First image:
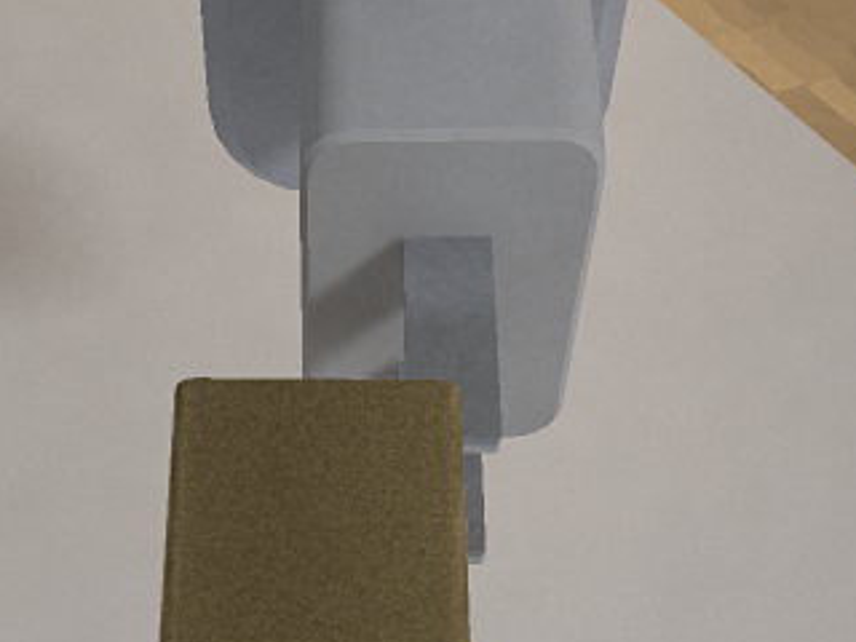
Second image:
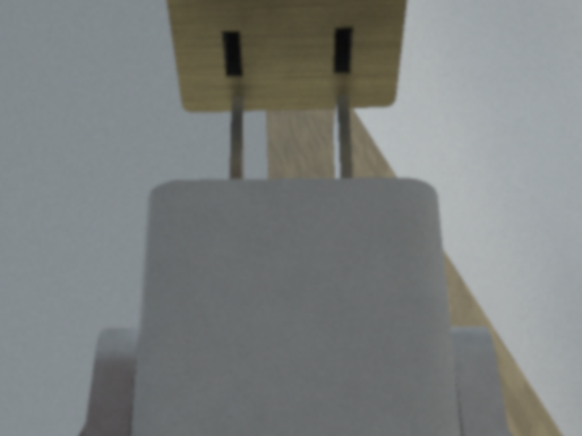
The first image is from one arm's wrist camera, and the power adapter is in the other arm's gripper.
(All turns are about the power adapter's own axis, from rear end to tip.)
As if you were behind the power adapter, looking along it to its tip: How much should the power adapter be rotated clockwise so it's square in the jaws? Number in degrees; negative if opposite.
0.0
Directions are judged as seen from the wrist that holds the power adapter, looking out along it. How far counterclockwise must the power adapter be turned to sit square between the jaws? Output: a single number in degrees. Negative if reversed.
0.0
